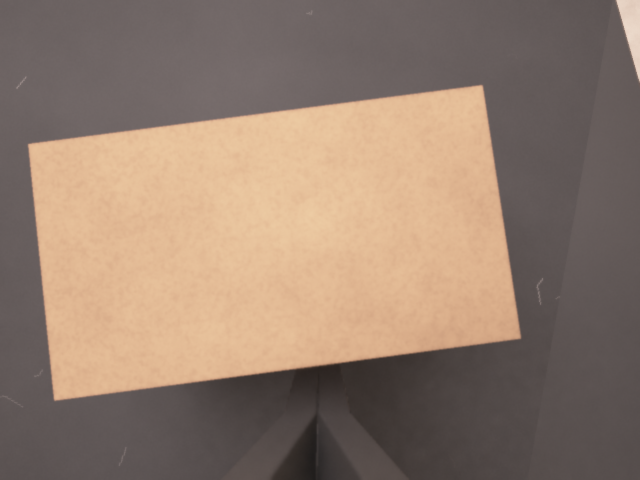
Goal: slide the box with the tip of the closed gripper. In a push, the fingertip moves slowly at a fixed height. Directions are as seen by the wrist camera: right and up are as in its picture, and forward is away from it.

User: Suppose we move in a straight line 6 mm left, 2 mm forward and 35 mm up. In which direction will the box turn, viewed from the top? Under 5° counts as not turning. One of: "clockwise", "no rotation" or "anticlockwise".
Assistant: no rotation

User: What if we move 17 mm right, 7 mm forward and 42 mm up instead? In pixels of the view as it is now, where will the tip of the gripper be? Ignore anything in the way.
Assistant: [373, 256]

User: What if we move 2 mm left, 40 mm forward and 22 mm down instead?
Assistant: [312, 424]

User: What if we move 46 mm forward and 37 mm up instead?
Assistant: [318, 266]

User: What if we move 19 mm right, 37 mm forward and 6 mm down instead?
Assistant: [370, 384]

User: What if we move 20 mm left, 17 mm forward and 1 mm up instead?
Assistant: [257, 377]
